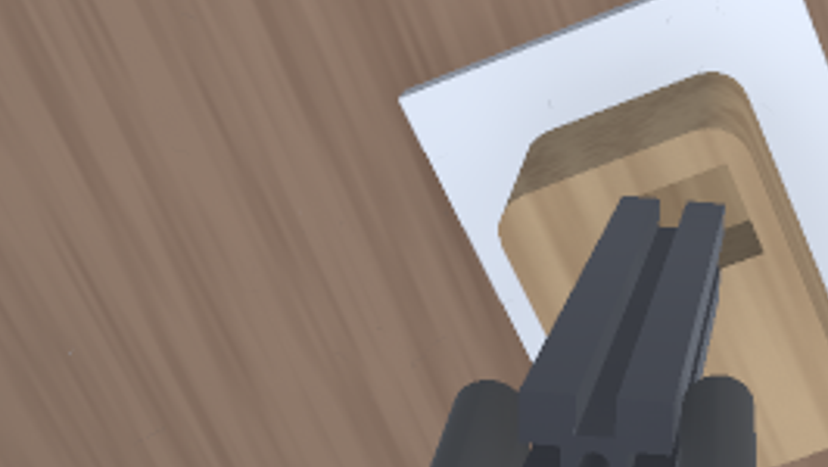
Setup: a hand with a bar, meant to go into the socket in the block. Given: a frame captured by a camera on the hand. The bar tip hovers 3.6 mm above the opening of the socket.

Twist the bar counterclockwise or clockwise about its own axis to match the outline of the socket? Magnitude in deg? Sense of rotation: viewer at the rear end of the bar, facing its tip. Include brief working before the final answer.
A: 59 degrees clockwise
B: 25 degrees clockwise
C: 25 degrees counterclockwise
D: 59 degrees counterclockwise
Across its tip, its midline runs from (620,244) to (721,253)
Matched to the socket, that would run from (623,265) to (718,232)
So it's rolled about 25° clockwise
So: C
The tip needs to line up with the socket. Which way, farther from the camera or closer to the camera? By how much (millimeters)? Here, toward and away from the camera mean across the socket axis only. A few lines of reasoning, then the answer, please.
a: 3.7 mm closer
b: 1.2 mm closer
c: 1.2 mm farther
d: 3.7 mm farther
Tip at (670,248), socket at (697,226)
Gap along the axis ≈ 3.6 mm
Pushed straight in, it lands at (671,241)
Its miss has a component of 17.1 px farther from the camera
Scale that way ≈ 4.67 px/mm
Offset = 17.1 / 4.67 = 3.7 mm
So: a
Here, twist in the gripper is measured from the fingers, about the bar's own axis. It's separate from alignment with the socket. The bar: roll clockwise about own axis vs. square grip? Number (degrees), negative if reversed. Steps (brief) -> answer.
Across its tip, its midline runs from (620,244) to (721,253)
Square in the fingers, that would run from (620,248) to (721,249)
So it's rolled about 5° clockwise
So: 5
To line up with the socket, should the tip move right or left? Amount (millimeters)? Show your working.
Tip at (670,248), socket at (697,226)
Gap along the axis ≈ 3.6 mm
Pushed straight in, it lands at (671,241)
Its miss has a component of 24.9 px left
Scale that way ≈ 5.07 px/mm
Offset = 24.9 / 5.07 = 4.9 mm
So: Right, 4.9 mm
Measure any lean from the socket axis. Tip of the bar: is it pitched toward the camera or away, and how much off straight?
Away, 5°
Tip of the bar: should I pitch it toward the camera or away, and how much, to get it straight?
Toward, 5°
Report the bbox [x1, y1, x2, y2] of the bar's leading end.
[617, 195, 725, 301]
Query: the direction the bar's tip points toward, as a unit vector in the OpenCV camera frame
[0.04, -0.29, 0.96]
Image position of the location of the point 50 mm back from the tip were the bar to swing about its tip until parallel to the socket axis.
(659,371)
